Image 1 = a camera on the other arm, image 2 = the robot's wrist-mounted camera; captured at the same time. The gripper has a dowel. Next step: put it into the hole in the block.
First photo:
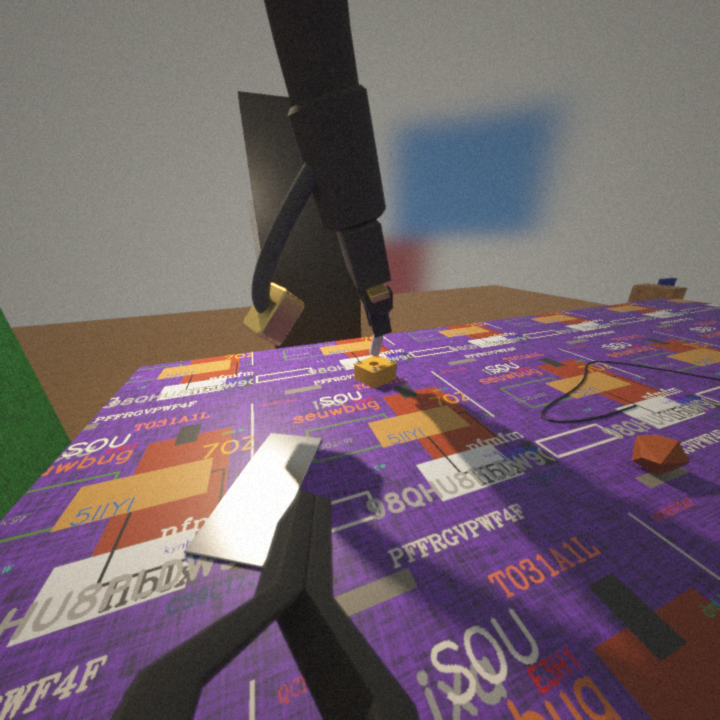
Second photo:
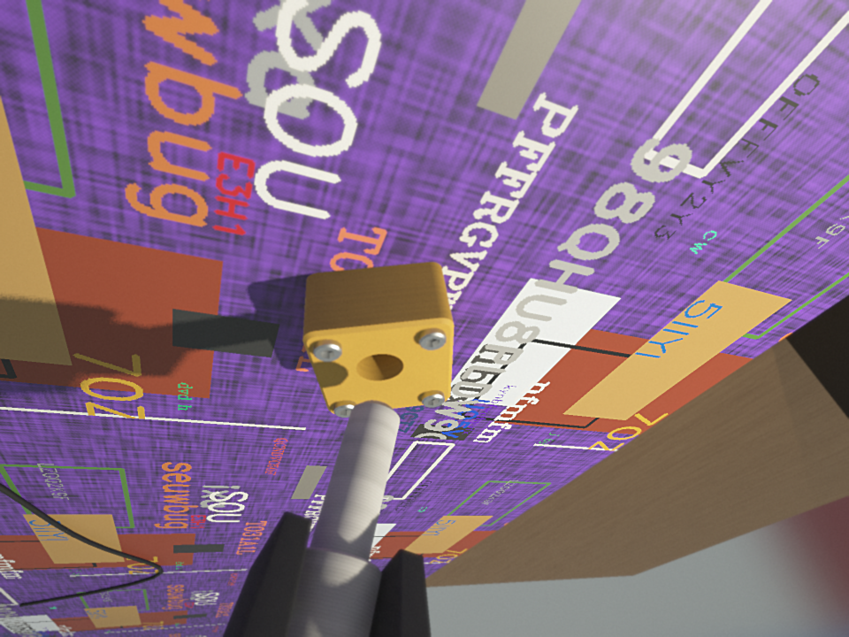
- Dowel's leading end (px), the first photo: (374, 354)
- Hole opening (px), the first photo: (373, 363)
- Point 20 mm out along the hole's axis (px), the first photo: (373, 347)
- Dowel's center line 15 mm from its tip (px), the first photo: (376, 343)
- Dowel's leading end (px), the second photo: (377, 409)
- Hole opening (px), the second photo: (380, 367)
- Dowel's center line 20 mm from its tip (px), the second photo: (355, 490)
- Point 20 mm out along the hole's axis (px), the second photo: (385, 439)
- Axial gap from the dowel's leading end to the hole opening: 12.4 mm
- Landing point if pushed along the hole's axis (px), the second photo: (374, 366)
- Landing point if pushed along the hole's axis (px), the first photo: (374, 364)
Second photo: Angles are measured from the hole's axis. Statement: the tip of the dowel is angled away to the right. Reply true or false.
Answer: true
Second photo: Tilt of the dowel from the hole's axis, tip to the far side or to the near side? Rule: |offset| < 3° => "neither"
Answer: neither
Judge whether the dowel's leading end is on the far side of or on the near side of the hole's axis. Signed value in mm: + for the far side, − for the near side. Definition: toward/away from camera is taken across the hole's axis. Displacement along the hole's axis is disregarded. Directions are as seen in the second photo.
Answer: -0.8
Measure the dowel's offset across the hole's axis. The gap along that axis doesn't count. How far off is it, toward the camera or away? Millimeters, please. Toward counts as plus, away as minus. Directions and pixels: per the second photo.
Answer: +0.8 mm
